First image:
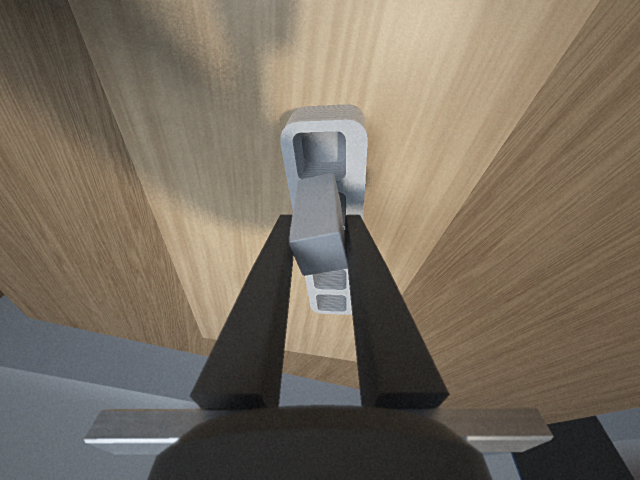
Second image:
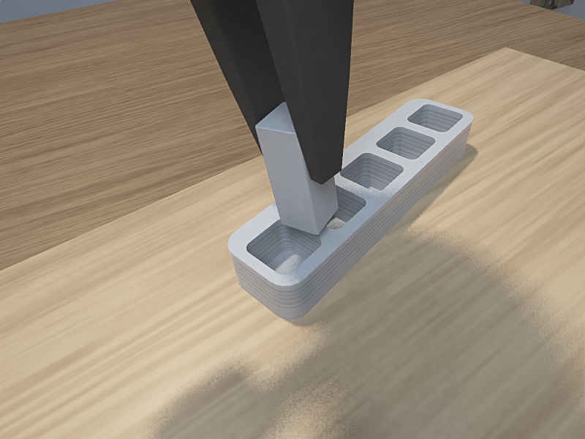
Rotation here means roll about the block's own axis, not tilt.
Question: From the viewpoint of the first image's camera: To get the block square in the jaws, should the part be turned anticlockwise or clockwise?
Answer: clockwise
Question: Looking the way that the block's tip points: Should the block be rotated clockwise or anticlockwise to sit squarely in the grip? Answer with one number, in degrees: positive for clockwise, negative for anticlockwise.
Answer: 14
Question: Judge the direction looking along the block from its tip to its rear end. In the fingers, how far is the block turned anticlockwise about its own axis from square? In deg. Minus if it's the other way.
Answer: -14
